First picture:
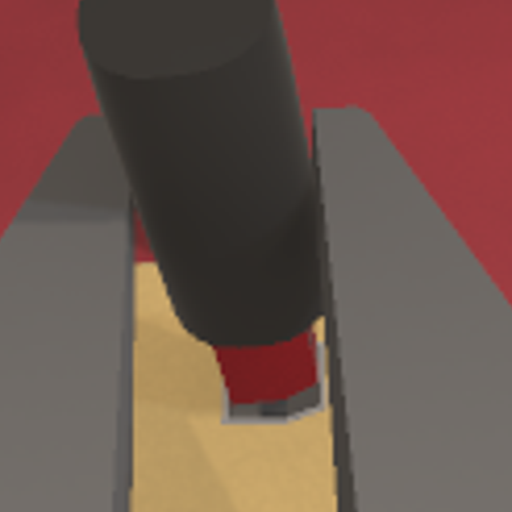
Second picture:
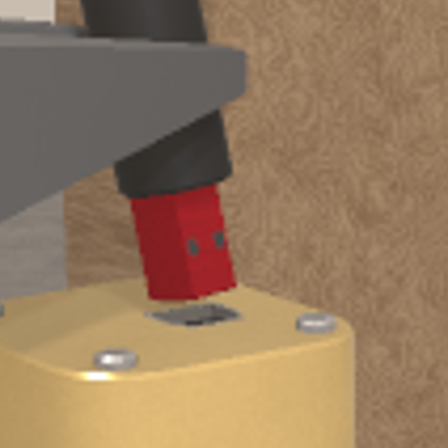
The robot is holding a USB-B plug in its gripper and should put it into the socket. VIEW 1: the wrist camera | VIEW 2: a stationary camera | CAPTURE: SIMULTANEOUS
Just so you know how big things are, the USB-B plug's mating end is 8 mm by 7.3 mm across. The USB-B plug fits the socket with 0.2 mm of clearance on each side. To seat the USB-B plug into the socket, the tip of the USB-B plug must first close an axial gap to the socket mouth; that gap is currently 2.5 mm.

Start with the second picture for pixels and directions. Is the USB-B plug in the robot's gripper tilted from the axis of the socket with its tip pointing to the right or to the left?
right
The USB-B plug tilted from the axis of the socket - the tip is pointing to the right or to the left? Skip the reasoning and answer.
right
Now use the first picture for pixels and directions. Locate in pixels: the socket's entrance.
[273, 375]
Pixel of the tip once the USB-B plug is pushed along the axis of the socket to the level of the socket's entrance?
[273, 375]
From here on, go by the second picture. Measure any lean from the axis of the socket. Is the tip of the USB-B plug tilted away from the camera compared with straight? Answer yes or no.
no
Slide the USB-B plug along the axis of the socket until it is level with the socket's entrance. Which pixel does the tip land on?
[198, 315]
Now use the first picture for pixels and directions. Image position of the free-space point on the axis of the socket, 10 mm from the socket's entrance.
[274, 304]
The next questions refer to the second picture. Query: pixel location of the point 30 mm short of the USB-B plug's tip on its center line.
[144, 23]
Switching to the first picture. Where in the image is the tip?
[273, 358]
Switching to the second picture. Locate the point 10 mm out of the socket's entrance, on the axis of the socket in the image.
[195, 226]
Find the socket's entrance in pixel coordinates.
[198, 315]
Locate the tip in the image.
[197, 293]
